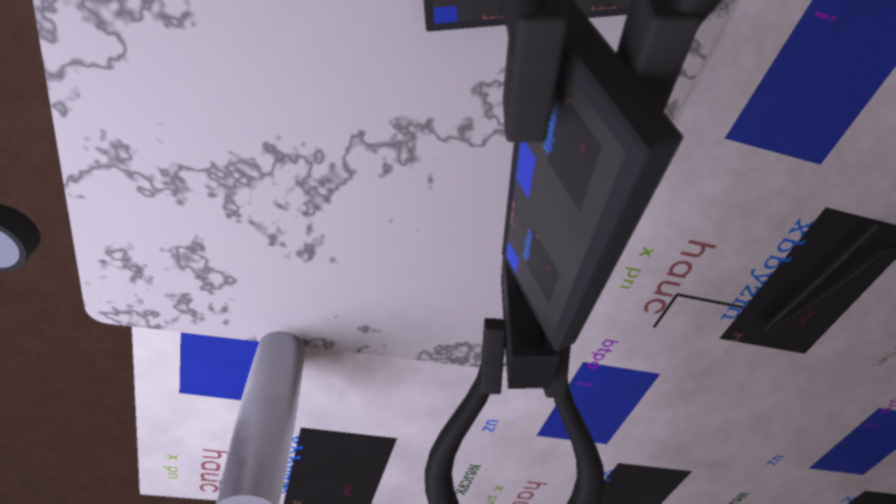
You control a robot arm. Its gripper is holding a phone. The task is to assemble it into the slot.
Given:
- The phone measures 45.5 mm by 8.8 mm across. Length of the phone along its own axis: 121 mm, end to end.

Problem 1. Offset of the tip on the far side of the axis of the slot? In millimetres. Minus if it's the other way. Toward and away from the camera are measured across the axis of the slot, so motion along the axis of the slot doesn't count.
-6.6
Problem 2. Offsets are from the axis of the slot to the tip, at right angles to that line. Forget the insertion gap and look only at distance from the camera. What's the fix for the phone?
Move it away from the camera.
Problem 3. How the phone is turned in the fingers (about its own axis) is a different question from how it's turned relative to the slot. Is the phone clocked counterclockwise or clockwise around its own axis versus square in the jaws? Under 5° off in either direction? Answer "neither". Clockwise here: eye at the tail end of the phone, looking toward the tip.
Counterclockwise
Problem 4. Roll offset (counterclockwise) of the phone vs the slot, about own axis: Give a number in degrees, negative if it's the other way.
24
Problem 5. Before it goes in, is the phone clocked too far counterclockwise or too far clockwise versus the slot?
counterclockwise
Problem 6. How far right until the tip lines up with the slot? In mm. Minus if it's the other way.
-2.9
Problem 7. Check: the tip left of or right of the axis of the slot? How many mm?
2.9 mm right
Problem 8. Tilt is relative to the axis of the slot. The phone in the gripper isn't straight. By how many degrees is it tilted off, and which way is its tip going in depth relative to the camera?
7°, tip away from the camera
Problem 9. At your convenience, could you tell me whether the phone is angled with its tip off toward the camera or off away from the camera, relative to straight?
Away
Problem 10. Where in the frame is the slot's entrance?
[529, 294]
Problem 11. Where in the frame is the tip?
[536, 296]
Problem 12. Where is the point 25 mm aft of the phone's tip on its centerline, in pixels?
[544, 268]
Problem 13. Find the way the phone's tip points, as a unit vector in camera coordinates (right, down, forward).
[0.04, 0.45, 0.89]
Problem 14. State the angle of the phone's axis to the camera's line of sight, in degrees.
23
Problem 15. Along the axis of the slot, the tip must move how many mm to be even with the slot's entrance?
11.0 mm
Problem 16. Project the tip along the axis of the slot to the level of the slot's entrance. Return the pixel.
[534, 309]
